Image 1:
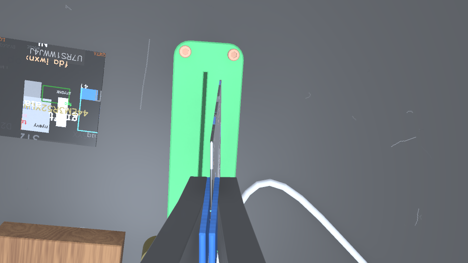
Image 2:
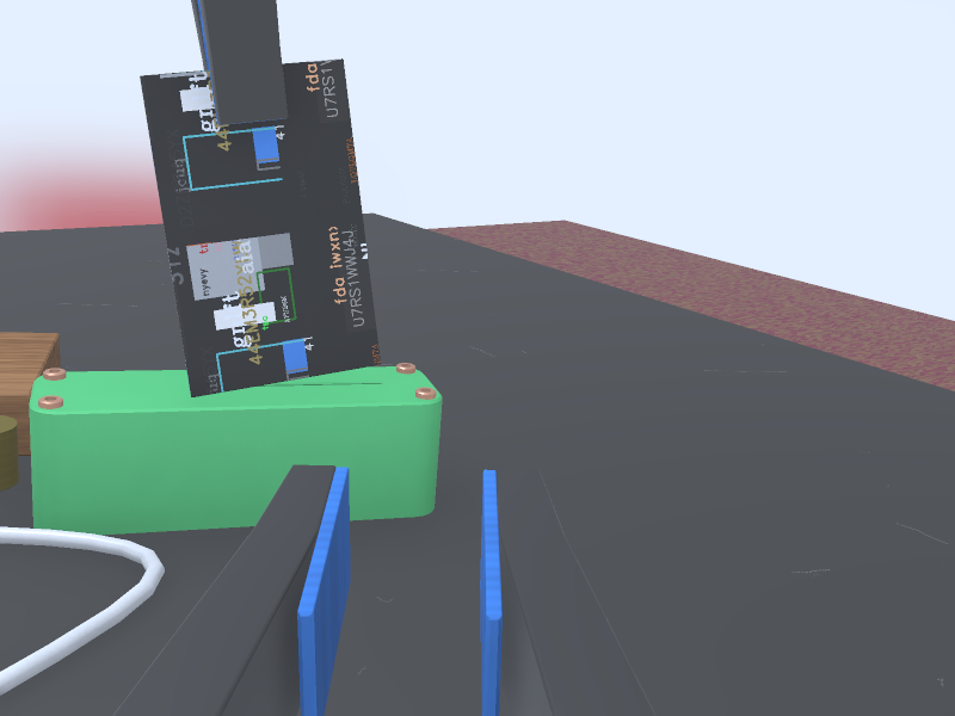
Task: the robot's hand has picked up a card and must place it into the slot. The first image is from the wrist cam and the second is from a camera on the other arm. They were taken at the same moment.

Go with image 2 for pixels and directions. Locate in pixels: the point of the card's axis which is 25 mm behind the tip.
(276, 293)
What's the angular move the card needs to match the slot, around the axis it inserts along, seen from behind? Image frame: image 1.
3 degrees clockwise
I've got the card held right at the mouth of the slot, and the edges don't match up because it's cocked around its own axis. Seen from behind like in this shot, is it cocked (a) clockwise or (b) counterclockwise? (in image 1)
b
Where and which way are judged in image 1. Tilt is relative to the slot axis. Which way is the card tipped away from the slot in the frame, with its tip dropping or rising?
rising
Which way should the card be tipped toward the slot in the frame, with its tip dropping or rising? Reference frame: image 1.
dropping
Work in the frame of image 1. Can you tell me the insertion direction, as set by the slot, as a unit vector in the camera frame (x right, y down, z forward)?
[-0.14, -0.20, 0.97]
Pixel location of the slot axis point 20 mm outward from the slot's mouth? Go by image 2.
(292, 317)
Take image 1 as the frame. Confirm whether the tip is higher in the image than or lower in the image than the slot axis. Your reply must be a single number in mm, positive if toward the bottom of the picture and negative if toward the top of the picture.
3
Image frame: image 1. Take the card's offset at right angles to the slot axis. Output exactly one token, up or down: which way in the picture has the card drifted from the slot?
down
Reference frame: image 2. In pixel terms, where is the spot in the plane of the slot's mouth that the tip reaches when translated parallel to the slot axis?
(288, 393)
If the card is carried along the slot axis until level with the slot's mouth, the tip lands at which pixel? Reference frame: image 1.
(219, 130)
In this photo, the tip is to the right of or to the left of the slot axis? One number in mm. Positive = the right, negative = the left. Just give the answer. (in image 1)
8
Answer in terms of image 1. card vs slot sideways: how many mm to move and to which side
8 mm, left
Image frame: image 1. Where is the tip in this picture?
(219, 132)
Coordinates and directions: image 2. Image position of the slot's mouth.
(290, 384)
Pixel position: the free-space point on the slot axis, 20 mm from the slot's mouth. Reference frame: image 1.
(205, 133)
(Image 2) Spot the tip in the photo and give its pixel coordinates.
(288, 380)
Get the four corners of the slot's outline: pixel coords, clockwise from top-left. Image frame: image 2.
(194, 385), (380, 381), (382, 383), (195, 387)
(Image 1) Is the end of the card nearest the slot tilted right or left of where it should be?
right
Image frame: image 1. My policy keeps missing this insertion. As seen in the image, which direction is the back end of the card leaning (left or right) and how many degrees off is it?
Left, 8 degrees
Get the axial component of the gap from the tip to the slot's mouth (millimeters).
4
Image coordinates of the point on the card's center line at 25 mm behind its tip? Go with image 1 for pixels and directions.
(218, 150)
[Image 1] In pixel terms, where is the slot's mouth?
(202, 126)
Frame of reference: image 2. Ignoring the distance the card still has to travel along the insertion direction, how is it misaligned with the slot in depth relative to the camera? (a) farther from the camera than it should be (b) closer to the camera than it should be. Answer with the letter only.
b
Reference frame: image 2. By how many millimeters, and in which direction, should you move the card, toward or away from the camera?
9 mm away from the camera
